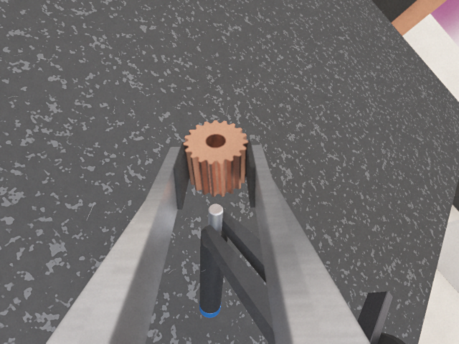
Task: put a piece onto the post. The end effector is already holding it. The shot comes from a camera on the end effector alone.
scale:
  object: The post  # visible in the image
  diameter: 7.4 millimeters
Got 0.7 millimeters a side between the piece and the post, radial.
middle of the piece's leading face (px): (217, 174)
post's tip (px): (215, 208)
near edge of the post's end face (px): (215, 213)
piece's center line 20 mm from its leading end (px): (215, 143)
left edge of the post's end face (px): (209, 208)
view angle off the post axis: 40 degrees
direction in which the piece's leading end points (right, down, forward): [0.02, 0.67, 0.74]
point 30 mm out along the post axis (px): (218, 164)
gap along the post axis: 20 mm
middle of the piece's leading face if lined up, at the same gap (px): (217, 180)
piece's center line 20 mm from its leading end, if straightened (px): (219, 140)
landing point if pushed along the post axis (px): (216, 202)
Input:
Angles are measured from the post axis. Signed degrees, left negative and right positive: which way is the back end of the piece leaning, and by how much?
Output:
-5°
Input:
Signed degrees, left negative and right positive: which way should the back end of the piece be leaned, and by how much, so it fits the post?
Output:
+5°
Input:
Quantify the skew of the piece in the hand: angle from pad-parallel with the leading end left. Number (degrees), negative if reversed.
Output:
0
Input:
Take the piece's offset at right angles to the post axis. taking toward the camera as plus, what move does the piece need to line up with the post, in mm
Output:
+4 mm
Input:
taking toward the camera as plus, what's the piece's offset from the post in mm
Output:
-4 mm
